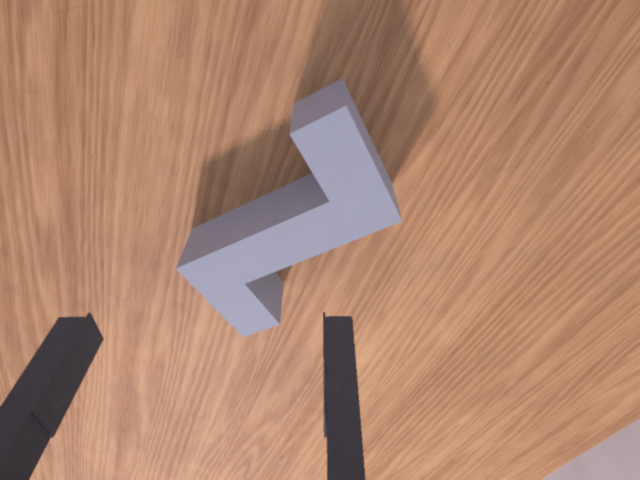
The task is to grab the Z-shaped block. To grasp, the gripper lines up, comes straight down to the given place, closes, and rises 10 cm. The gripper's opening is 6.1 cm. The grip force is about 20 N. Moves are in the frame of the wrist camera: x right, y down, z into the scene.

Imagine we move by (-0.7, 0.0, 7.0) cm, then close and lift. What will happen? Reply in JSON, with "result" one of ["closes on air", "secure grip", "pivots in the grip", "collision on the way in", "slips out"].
{"result": "secure grip"}

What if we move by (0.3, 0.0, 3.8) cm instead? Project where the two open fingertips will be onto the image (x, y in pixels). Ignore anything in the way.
(162, 304) and (330, 303)

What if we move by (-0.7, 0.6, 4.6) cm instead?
(144, 317) and (304, 317)

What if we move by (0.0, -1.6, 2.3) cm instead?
(135, 262) and (322, 262)

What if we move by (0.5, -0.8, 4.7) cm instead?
(177, 278) and (336, 277)

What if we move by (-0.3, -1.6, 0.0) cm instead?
(85, 266) and (310, 265)

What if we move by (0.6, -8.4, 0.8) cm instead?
(134, 29) and (344, 28)
